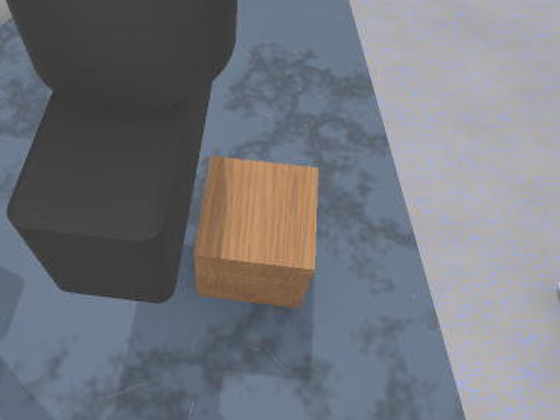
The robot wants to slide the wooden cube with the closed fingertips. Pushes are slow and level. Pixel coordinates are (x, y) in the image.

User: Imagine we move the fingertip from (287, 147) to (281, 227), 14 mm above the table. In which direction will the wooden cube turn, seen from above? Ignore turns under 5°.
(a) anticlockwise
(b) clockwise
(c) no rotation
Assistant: b
